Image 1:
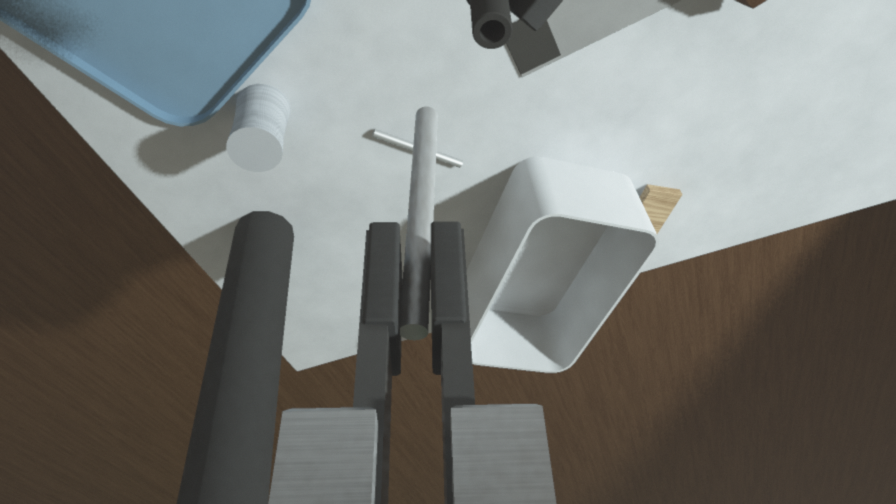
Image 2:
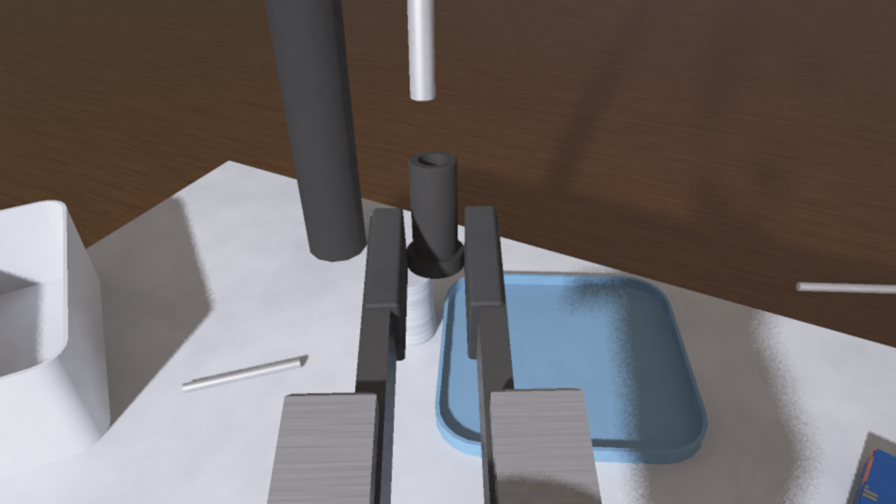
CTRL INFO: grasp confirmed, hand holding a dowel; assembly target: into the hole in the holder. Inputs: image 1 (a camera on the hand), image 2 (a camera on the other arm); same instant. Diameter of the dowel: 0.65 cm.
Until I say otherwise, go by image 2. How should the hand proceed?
Tilt the dowel's rear end 2° toward the camera, pivoting on its tip. Shift the dowel 1.9 mm right and 30.1 mm toward the camera. Then push it straight in.
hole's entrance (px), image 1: [492, 31]
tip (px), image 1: [426, 115]
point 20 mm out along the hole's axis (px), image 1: [497, 73]
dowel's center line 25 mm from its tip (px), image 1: [423, 173]
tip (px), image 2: [422, 97]
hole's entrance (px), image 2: [432, 159]
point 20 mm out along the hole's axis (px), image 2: [430, 70]
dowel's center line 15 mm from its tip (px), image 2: [421, 37]
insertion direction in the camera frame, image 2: [0.02, 0.86, 0.51]
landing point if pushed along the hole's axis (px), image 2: [423, 115]
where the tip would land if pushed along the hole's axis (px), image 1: [426, 105]
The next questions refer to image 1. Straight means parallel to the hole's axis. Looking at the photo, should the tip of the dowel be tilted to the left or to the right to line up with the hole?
To the left.
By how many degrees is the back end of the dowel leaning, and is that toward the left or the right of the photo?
2°, toward the left.
